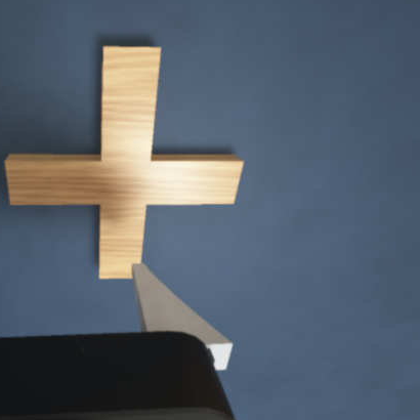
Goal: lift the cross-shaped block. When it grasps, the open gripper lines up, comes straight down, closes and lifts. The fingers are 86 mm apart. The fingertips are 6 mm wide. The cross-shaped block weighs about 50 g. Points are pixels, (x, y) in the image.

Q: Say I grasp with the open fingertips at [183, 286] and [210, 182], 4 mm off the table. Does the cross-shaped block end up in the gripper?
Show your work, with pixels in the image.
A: Way in: a finger hits the cross-shaped block at [212, 180].
Answer: No.
